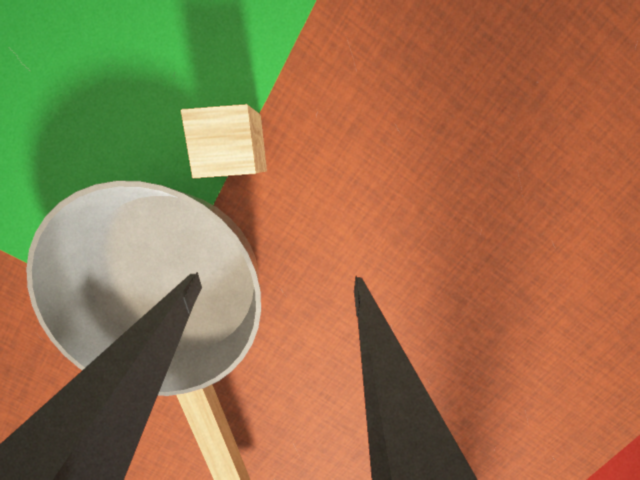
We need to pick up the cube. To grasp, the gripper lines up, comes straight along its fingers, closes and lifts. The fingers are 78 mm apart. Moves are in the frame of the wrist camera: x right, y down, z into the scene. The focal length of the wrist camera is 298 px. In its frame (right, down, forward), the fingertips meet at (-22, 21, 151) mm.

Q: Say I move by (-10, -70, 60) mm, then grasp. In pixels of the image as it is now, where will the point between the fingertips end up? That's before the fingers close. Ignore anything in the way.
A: (275, 170)

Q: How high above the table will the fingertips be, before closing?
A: 18 mm

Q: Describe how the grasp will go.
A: A finger hits the cube on the way in.
